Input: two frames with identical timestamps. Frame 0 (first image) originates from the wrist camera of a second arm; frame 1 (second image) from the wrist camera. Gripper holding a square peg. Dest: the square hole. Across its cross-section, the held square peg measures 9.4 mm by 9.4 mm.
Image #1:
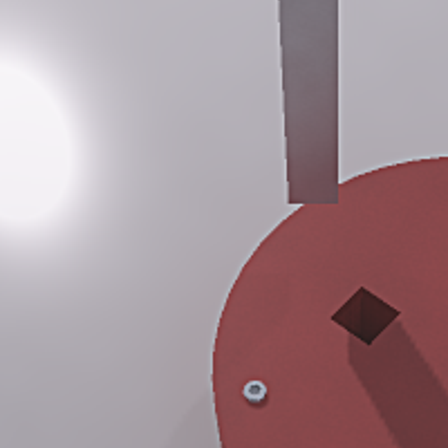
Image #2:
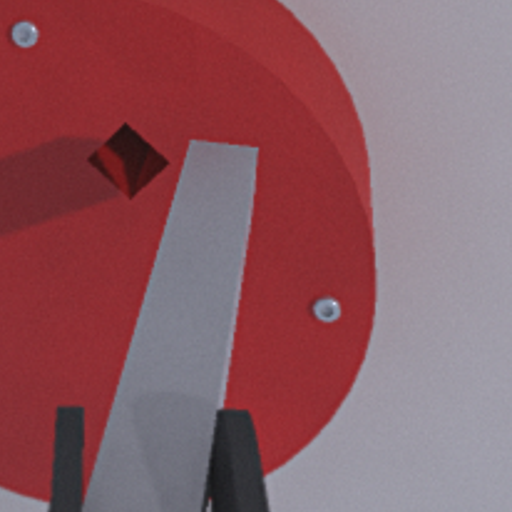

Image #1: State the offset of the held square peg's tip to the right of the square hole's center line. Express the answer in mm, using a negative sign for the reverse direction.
-10.1

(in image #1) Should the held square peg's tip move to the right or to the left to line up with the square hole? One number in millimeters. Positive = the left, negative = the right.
-10.1

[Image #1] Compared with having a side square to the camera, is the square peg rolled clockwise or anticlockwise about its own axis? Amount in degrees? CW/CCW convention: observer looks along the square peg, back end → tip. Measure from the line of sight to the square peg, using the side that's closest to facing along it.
clockwise, 2°

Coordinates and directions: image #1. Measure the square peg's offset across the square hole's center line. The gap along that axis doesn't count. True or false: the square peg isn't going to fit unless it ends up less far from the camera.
True

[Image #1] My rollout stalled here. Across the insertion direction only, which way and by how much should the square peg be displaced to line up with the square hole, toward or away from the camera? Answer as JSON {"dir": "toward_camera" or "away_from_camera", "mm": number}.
{"dir": "toward_camera", "mm": 16.7}
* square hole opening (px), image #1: (365, 315)
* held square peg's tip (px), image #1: (313, 184)
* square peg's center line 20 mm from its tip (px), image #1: (312, 112)
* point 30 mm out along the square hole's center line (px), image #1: (368, 220)
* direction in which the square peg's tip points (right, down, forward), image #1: [-0.03, 0.63, 0.78]
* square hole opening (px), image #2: (128, 161)
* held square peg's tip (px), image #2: (222, 173)
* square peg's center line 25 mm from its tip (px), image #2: (201, 269)
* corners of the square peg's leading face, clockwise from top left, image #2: (190, 139), (258, 147), (252, 207), (187, 199)
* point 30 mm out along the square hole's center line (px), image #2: (89, 258)
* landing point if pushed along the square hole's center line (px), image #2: (234, 116)
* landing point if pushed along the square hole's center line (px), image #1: (315, 247)
